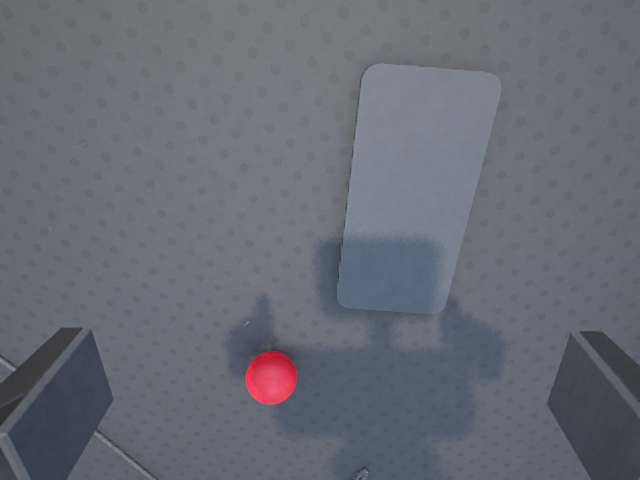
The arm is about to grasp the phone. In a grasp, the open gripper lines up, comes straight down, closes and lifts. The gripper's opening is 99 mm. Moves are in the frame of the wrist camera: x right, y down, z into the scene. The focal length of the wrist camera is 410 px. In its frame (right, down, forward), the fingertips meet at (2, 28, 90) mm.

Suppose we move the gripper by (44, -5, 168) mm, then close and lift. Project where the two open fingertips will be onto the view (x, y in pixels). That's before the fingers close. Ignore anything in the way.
(313, 276) and (471, 276)

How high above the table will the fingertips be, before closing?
5 mm

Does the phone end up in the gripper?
Yes.

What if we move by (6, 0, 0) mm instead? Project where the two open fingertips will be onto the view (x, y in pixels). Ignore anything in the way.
(133, 364) and (586, 368)

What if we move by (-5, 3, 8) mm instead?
(100, 368) and (516, 371)

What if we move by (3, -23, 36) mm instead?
(174, 256) and (497, 257)

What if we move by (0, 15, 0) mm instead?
(104, 431) and (556, 437)
